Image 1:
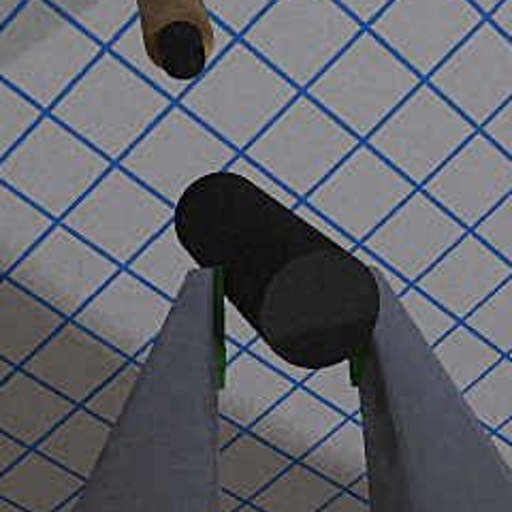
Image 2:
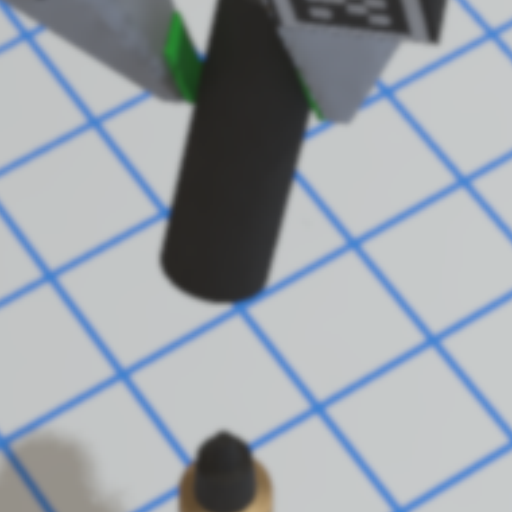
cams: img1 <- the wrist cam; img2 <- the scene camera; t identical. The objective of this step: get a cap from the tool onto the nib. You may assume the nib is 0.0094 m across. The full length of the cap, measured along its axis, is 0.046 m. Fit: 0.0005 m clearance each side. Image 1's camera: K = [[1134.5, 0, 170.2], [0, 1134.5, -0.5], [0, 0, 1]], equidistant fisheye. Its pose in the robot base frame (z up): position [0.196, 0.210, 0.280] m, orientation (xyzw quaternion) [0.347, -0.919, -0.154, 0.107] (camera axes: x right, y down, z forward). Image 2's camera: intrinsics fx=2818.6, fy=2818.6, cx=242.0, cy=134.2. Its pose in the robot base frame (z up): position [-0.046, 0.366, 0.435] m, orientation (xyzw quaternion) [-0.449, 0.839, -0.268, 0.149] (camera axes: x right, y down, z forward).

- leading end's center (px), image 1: [220, 217]
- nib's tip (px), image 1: [187, 73]
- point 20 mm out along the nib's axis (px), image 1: [199, 121]
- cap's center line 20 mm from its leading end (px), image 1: [257, 251]
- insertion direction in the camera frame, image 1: [-0.09, -0.36, 0.93]
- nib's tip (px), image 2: [223, 438]
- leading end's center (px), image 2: [213, 268]
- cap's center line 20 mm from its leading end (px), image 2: [242, 147]
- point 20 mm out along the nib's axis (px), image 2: [221, 364]
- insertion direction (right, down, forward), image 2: [0.01, 0.58, 0.81]
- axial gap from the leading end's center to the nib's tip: 0.047 m
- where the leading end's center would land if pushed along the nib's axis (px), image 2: [220, 452]
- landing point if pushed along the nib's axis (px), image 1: [187, 84]
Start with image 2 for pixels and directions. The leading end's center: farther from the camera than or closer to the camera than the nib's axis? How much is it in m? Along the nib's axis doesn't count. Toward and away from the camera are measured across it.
0.002 m closer
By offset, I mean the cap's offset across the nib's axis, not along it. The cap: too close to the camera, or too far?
Too close
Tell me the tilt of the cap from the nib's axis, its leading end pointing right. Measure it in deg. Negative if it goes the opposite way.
-12
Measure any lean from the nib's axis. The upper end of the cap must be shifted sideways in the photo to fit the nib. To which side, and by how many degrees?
Left, 12°
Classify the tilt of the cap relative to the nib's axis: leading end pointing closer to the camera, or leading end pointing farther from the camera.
closer
